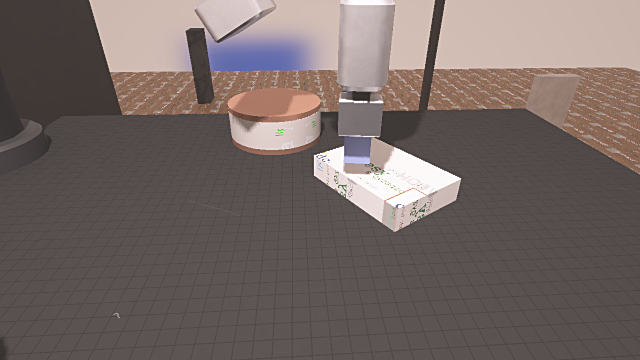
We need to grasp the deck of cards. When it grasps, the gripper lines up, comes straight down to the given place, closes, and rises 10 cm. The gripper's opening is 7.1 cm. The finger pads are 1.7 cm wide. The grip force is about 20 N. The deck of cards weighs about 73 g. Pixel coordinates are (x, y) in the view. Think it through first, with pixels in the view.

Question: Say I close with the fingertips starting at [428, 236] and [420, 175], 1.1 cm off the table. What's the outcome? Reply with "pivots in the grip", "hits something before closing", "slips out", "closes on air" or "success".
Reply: Way in: a finger hits the deck of cards at [410, 165].
Answer: hits something before closing
